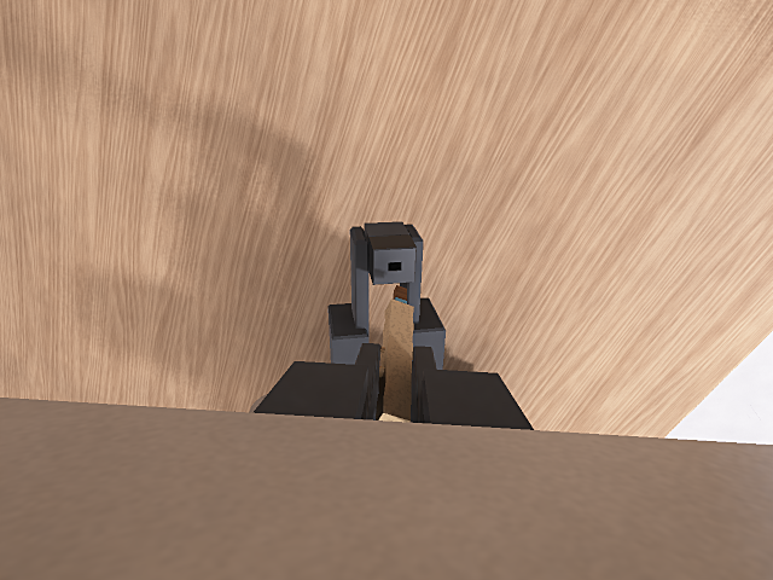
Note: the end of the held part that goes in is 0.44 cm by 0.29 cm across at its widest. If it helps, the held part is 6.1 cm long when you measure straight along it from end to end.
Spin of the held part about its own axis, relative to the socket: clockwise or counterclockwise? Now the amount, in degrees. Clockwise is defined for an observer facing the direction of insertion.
Hard to tell from this view: somewhere between 41 degrees clockwise and 12 degrees clockwise. I'd look again from closer, or from another side.
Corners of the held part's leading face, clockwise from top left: [396, 284], [407, 288], [404, 294], [393, 290]
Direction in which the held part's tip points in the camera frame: [0.05, -0.61, 0.79]
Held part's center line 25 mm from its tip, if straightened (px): [414, 325]
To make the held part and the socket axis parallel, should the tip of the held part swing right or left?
Left
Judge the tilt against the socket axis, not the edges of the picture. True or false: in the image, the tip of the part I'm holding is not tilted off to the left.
True
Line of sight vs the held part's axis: 37 degrees
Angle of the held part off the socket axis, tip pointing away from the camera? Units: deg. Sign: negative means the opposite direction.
-3
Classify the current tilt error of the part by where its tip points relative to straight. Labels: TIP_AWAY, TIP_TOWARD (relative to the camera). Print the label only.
TIP_TOWARD
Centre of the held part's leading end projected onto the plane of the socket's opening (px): [395, 278]
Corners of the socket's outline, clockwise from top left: [388, 263], [401, 262], [400, 270], [388, 271]
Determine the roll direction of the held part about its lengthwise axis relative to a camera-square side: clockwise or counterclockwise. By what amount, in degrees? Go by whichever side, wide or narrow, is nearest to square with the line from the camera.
Hard to tell from this view: somewhere between 38 degrees clockwise and 9 degrees clockwise. A closer look or another angle would help.
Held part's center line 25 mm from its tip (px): [397, 334]
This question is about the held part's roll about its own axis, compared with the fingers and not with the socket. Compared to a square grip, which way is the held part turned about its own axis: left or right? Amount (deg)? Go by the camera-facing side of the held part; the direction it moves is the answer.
Can't tell exactly from this view: probably between 2 degrees left and 27 degrees right. I'd look again from closer, or from another side.
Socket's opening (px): [394, 266]
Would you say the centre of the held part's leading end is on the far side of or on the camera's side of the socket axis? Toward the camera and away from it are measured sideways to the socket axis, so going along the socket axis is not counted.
Far side
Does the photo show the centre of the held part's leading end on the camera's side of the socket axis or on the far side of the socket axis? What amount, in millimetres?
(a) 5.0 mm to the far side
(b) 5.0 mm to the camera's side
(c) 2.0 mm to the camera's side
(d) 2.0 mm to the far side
a
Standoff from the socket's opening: 9.3 mm
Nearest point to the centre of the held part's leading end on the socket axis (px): [399, 277]
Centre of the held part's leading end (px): [400, 289]
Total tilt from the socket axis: 15 degrees
